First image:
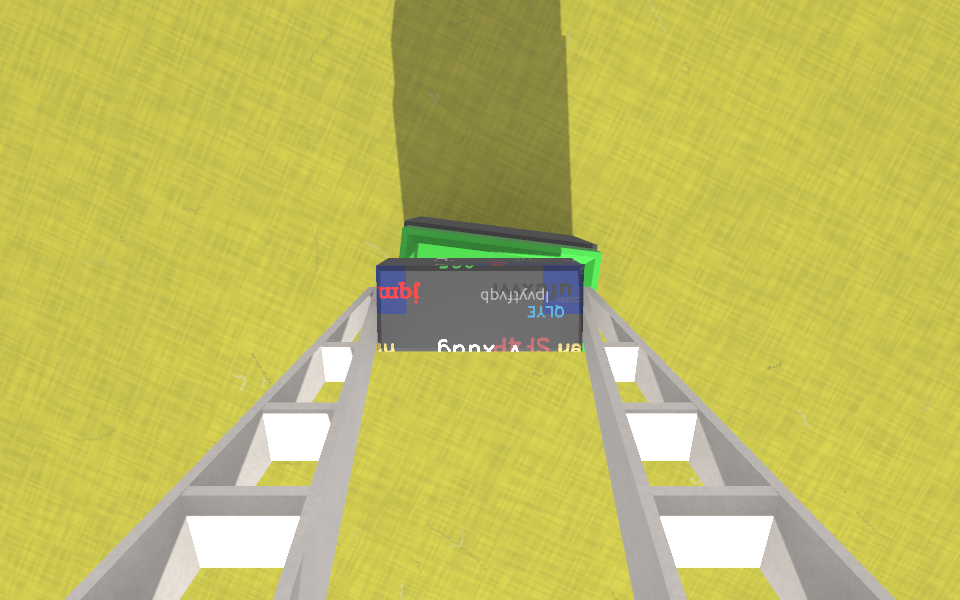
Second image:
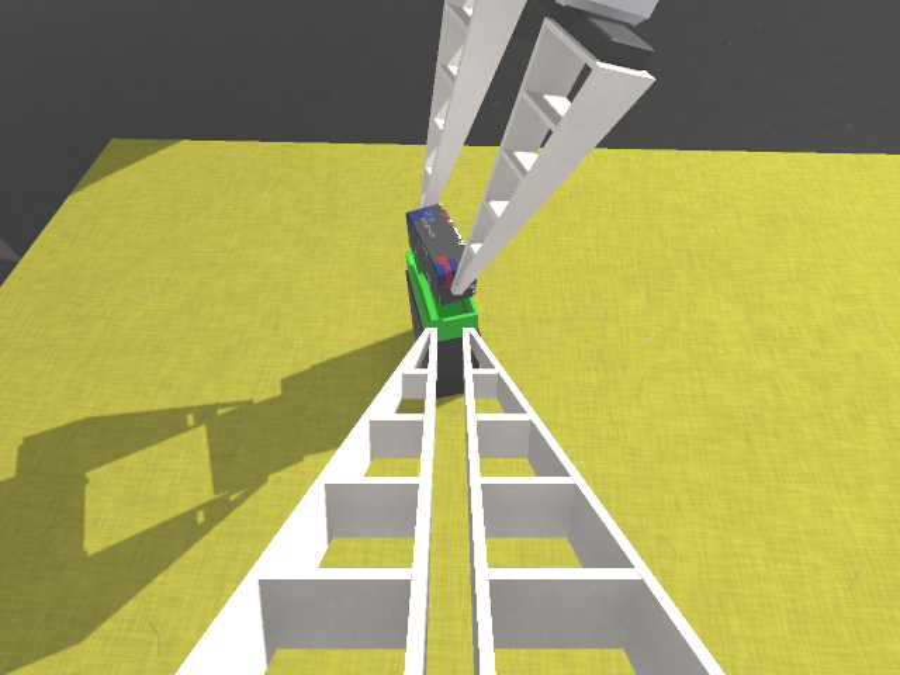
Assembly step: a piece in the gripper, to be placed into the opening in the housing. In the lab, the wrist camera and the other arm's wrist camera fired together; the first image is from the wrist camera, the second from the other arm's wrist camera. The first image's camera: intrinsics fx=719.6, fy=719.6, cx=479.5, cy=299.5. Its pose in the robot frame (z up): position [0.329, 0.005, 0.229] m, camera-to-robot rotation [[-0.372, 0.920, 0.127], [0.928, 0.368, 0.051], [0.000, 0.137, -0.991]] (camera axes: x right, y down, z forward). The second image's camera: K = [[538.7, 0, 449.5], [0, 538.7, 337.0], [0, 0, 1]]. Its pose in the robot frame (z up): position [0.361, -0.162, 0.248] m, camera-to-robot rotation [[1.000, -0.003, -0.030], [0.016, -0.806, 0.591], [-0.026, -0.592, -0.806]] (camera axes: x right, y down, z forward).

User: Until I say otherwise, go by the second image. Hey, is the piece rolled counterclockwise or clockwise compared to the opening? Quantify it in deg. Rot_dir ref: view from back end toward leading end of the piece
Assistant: counterclockwise, 7.2°
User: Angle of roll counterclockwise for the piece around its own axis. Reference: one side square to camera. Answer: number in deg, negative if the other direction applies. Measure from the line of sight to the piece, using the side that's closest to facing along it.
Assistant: 18.0
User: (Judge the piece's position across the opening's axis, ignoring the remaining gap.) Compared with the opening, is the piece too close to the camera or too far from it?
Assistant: Too close
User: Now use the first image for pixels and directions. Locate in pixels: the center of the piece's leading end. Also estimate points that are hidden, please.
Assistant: (480,295)
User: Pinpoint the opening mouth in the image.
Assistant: (495,290)
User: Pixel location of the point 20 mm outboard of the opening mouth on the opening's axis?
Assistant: (497,301)
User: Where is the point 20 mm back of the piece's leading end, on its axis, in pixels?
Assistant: (479,308)
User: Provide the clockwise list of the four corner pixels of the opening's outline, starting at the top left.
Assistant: (414,243), (586,264), (575,337), (406,315)
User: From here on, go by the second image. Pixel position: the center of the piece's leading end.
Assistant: (441,270)
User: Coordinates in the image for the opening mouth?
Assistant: (440,281)
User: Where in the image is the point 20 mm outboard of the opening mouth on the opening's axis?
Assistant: (438,252)
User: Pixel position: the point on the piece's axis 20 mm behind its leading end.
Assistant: (439,239)
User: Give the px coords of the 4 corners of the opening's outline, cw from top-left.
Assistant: (413,254), (447,248), (469,310), (431,318)
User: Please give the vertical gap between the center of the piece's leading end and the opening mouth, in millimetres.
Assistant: 11.6 mm
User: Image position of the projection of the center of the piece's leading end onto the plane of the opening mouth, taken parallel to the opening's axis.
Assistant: (442,287)
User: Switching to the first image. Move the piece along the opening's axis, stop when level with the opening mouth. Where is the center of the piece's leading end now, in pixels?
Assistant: (480,289)
